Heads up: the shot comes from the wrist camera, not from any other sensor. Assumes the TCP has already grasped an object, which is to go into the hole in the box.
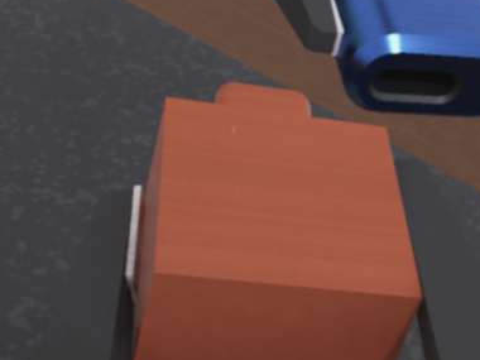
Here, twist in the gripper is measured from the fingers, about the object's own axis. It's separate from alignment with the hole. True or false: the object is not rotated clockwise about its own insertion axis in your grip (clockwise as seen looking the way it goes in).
False
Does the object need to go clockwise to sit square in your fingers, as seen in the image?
No
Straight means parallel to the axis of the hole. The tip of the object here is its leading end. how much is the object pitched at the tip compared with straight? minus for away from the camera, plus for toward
-3°
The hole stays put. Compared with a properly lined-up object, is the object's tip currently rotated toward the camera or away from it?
The tip is rotated 3° away from the camera.
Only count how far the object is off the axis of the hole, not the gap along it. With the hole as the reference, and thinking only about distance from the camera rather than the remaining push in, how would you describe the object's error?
Closer to the camera than the target
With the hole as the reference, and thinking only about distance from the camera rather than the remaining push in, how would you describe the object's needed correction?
Further from the camera
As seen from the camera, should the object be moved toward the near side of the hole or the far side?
far
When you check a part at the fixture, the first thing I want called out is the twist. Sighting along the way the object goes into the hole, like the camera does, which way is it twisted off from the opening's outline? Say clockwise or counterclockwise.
clockwise
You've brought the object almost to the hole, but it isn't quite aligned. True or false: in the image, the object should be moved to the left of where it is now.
False
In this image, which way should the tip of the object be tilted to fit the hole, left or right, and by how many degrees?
Left, 4 degrees
